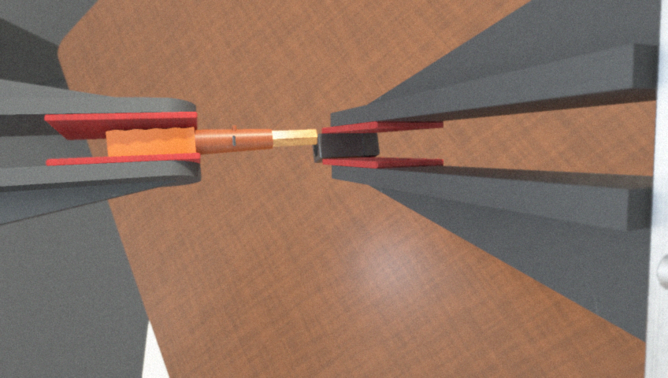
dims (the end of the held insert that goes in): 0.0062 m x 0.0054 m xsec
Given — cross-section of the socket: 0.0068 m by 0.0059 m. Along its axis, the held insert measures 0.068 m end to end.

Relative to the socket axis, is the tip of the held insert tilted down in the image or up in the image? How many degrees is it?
0°
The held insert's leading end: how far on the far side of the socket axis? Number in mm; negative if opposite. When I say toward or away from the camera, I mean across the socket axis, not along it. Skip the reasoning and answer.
-6
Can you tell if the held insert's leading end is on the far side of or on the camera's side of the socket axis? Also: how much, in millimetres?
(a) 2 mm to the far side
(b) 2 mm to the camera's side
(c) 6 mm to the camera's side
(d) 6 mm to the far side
c
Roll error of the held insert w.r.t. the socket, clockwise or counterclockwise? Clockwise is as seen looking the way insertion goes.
Clockwise
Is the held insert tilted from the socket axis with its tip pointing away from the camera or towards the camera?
Towards
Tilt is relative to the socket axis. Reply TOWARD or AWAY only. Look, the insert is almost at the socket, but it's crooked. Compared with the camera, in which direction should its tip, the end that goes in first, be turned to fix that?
AWAY
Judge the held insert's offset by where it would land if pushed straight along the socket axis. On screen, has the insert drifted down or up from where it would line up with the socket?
Up
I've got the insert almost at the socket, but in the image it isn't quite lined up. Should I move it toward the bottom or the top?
bottom
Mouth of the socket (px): [315, 148]
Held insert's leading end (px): [315, 136]
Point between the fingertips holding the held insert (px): [198, 143]
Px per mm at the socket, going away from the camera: 0.7
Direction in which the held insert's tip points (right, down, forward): [0.96, -0.08, 0.27]
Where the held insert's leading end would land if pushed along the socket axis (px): [319, 136]
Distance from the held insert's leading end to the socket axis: 7 mm
